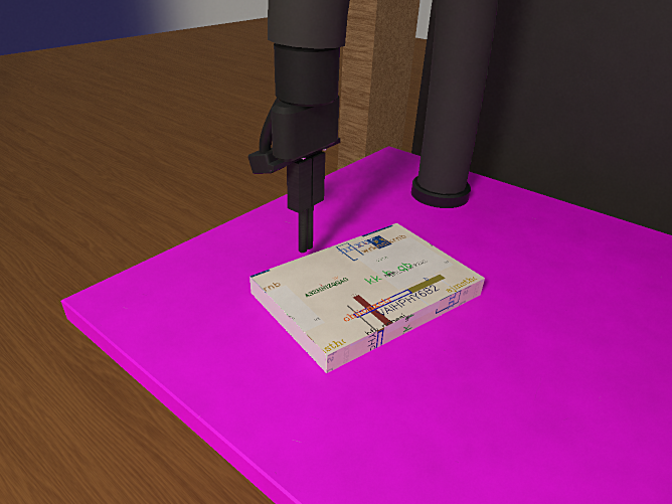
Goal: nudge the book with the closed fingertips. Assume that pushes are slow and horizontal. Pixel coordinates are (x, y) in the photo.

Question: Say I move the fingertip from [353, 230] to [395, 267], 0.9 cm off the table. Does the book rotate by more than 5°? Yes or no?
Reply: Yes
